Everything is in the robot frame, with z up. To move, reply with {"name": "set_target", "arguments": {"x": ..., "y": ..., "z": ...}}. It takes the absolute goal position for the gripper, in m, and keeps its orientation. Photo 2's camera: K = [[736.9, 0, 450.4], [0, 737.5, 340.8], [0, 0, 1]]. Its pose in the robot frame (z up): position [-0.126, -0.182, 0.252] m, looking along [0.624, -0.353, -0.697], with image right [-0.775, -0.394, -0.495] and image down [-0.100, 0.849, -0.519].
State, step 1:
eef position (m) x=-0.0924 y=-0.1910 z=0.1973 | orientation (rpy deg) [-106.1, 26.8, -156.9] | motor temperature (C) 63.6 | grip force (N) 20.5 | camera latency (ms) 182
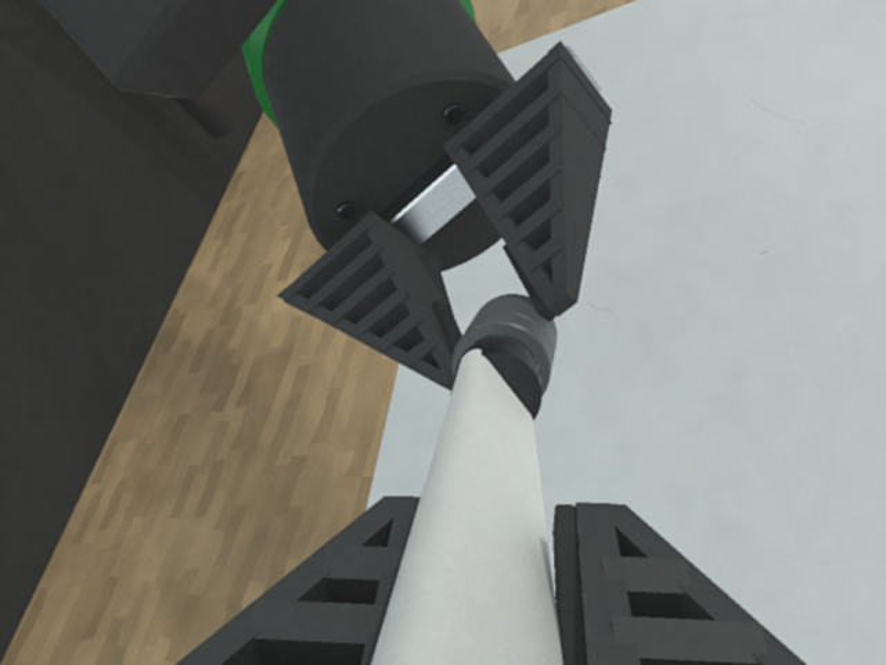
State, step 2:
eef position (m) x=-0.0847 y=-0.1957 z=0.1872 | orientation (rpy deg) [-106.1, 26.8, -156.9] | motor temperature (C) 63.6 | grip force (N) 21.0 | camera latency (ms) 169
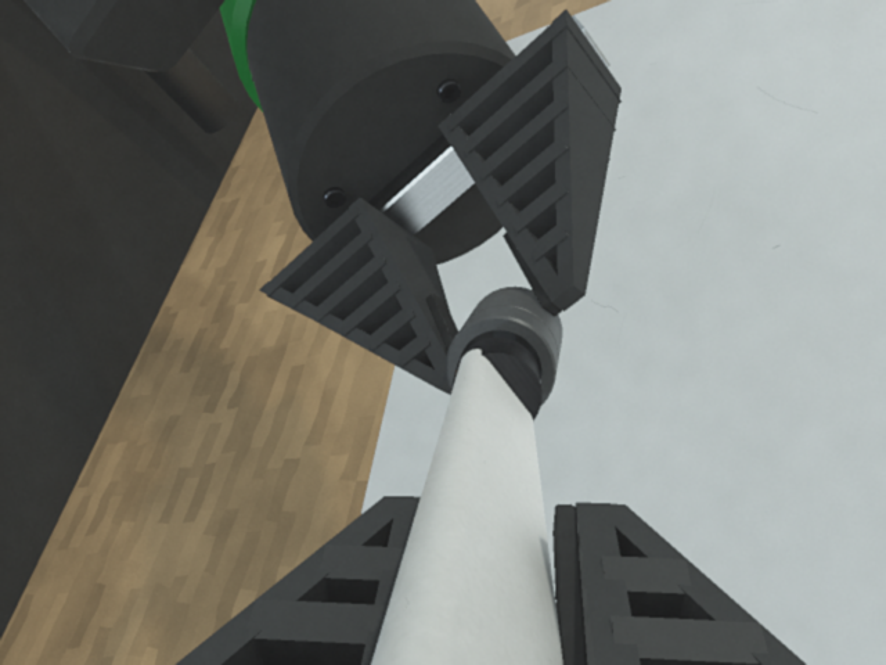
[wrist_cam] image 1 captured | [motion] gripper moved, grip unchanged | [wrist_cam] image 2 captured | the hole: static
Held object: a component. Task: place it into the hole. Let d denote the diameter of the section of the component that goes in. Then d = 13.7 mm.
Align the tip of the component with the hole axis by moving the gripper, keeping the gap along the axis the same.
{"name": "set_target", "arguments": {"x": -0.0847, "y": -0.1957, "z": 0.1872}}
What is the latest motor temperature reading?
63.6 C
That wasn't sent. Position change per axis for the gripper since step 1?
x=0.0077 y=-0.0047 z=-0.0101
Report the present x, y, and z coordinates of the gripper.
x=-0.0847 y=-0.1957 z=0.1872
